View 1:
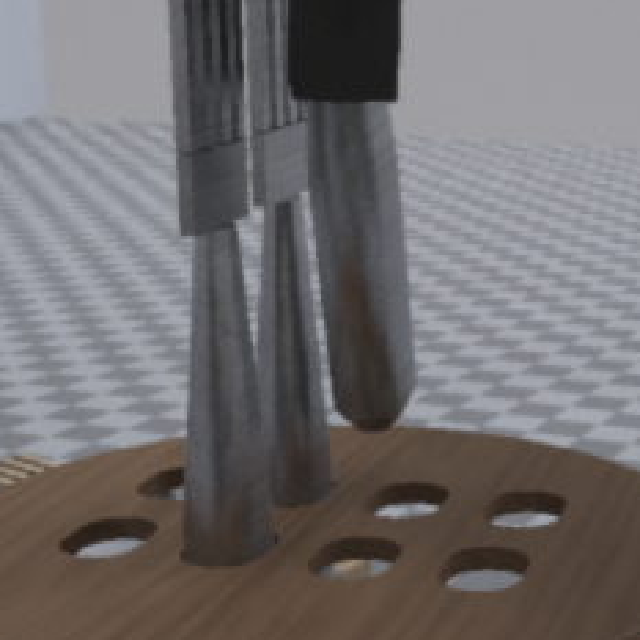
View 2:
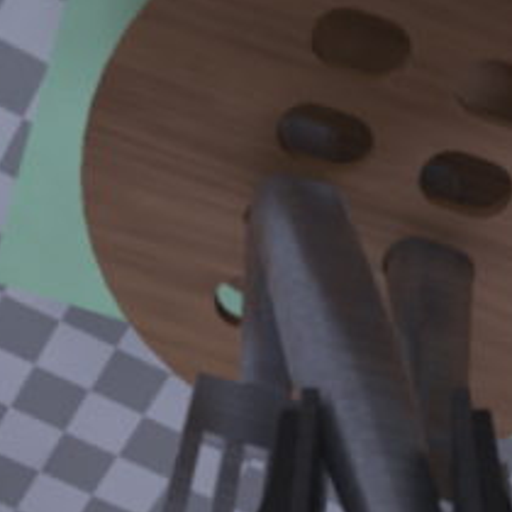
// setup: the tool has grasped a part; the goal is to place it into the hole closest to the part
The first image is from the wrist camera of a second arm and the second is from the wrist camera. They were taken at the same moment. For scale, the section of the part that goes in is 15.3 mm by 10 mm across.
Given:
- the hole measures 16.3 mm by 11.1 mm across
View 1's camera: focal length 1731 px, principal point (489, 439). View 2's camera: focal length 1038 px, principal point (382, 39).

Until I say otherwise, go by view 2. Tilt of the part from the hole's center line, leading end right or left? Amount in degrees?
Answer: 14.9 degrees left
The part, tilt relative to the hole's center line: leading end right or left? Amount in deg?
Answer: 14.9 degrees left
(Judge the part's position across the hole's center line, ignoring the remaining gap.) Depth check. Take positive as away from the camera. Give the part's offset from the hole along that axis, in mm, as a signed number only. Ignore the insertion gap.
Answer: +4.3
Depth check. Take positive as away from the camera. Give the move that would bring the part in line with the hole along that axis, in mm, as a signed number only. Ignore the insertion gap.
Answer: -4.3
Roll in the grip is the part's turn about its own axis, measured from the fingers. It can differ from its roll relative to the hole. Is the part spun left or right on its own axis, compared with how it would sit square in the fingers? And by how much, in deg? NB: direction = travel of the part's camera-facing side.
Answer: 28.3 degrees right
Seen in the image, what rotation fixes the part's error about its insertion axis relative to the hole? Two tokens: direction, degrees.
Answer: anticlockwise 7.3
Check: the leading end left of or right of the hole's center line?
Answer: left
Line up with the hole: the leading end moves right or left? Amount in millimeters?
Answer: 3.7 mm right
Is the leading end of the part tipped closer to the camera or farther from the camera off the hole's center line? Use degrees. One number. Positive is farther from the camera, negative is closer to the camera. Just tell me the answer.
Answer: -2.8
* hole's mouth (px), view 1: (406, 499)
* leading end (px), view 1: (378, 417)
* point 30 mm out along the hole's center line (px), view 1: (404, 296)
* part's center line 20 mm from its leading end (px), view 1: (365, 293)
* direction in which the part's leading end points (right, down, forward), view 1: [0.05, 0.85, 0.52]
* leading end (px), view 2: (294, 192)
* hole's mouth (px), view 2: (325, 138)
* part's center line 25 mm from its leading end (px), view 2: (326, 294)
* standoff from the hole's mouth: 11.4 mm
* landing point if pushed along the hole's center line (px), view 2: (300, 158)
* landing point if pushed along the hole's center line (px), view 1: (379, 491)
